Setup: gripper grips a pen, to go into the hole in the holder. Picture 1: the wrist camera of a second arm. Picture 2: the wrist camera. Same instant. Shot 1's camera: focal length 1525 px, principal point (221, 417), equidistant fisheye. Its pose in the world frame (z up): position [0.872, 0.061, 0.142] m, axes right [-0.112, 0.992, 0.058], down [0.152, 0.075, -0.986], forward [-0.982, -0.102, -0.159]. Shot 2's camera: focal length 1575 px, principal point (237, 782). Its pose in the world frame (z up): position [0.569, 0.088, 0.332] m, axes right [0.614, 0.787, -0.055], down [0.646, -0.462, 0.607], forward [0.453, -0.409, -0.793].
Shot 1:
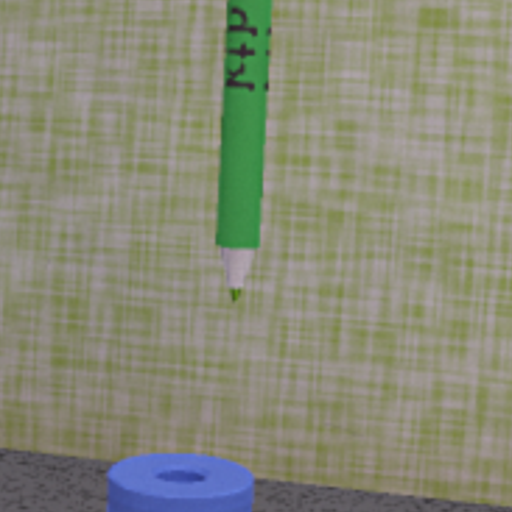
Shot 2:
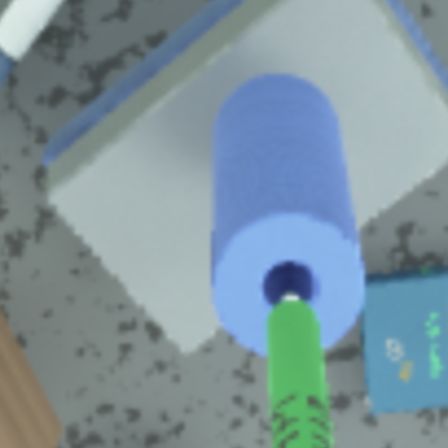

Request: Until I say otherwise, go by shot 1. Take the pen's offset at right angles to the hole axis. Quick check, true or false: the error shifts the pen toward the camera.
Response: False
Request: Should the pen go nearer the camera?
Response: Yes
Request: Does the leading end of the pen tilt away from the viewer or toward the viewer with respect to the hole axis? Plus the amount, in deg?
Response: 0°
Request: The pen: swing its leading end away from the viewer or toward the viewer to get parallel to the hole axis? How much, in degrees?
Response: 0°
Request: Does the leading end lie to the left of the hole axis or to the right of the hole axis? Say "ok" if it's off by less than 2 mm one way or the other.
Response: right
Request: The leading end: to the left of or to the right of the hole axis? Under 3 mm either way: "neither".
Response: right
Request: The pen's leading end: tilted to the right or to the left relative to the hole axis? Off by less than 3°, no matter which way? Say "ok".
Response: ok
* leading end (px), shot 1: (234, 301)
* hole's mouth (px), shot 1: (181, 473)
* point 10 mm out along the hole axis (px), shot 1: (183, 413)
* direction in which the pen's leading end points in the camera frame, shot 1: [-0.05, 0.96, 0.26]
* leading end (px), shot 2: (289, 294)
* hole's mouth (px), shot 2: (288, 289)
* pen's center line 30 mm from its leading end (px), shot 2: (298, 401)
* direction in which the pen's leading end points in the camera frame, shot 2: [-0.01, -0.67, 0.74]
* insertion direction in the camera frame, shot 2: [-0.01, -0.67, 0.74]
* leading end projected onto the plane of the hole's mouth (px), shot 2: (283, 215)
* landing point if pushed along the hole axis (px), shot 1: (227, 459)
